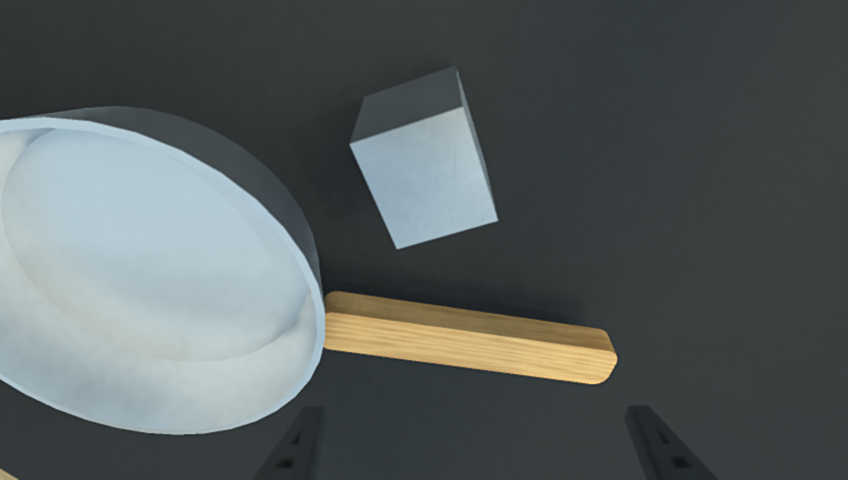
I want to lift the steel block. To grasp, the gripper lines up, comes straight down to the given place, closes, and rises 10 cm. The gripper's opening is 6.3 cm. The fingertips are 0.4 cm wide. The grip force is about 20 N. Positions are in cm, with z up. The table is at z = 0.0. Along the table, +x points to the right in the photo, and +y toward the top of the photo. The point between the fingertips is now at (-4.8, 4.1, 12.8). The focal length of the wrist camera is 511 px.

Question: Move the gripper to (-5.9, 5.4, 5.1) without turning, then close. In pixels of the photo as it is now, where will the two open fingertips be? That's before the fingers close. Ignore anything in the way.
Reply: (326, 188) and (522, 187)

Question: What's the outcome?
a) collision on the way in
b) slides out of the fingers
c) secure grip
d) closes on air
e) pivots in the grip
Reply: d
